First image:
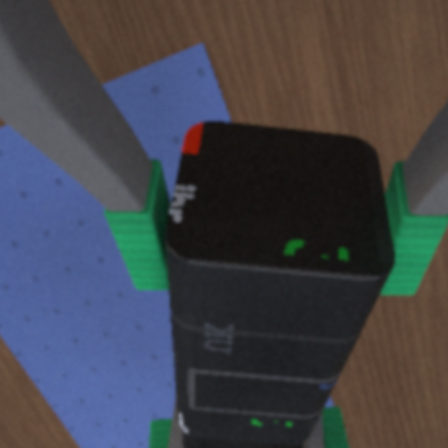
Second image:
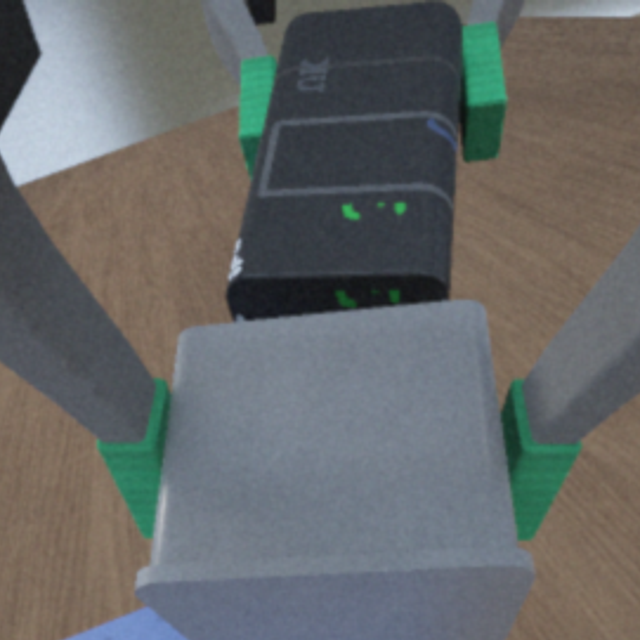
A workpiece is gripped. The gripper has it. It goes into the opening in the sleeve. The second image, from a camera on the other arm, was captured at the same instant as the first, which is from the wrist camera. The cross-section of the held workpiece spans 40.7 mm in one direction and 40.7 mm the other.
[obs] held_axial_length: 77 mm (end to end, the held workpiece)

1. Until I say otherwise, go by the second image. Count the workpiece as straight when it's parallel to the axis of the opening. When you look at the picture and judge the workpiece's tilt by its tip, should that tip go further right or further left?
The tip should go further right.

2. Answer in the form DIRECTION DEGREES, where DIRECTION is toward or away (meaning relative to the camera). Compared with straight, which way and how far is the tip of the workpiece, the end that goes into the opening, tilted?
away 2

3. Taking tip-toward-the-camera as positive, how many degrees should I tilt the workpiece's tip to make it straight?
2 degrees

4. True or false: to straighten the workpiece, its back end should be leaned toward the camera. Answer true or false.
false
